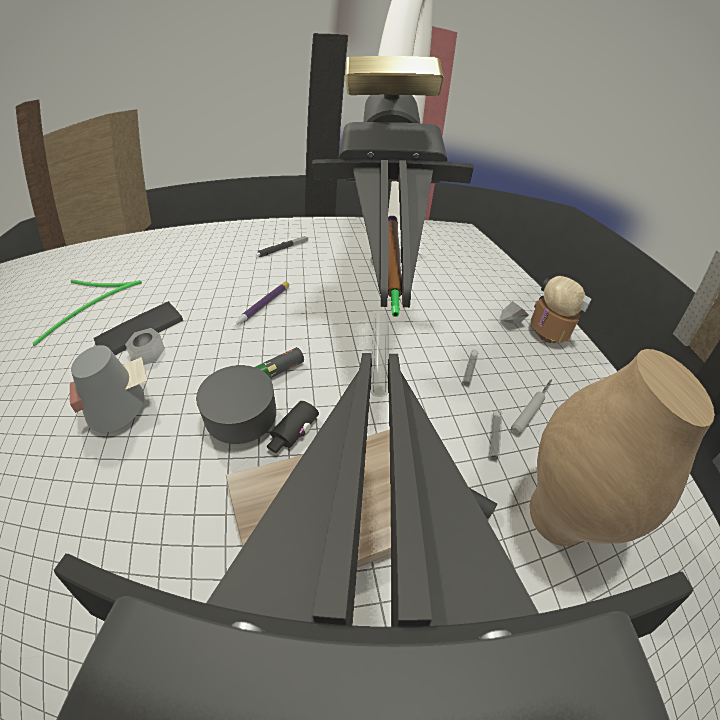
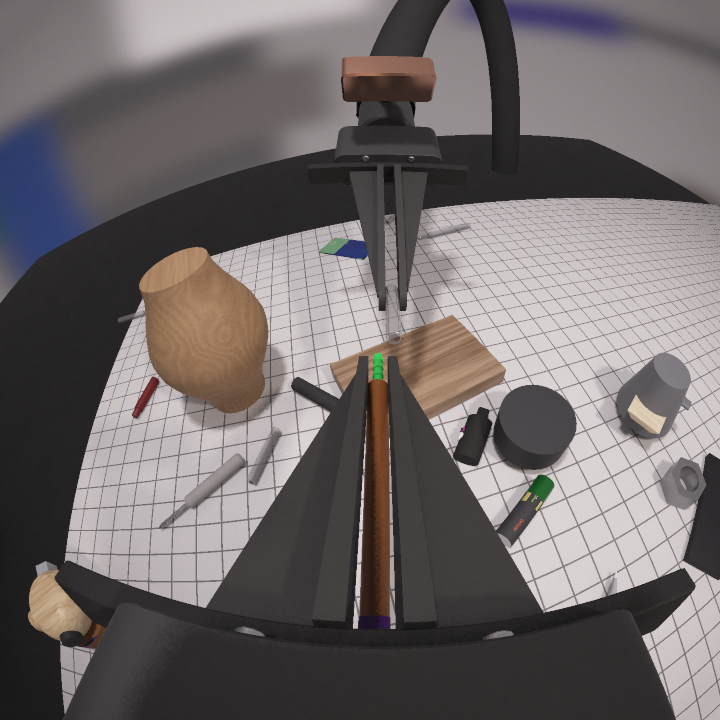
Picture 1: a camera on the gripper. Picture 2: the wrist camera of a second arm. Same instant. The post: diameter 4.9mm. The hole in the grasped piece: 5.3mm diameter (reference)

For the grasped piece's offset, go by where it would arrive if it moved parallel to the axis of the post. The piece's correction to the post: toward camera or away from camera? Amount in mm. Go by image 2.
Away from camera, 4 mm.

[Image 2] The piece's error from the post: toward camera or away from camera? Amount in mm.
Toward camera, 4 mm.

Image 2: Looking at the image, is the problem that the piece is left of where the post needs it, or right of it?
It's right of it.

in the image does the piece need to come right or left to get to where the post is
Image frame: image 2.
left

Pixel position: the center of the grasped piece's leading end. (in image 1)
(380,318)

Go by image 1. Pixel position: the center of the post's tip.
(395,314)

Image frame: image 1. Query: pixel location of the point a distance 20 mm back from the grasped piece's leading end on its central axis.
(380,346)

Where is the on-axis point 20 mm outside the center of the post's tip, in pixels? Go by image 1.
(396,340)

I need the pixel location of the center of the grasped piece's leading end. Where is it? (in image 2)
(394,338)

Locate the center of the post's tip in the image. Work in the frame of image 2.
(378,355)

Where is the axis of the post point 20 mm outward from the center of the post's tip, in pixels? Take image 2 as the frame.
(378,330)

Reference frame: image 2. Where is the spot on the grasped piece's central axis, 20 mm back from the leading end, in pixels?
(393,315)

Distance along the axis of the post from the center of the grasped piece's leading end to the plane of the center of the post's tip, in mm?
8 mm

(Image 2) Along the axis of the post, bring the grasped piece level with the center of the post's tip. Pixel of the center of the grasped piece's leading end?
(394,349)

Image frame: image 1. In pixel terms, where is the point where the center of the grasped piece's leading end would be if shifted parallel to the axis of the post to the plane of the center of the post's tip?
(381,308)
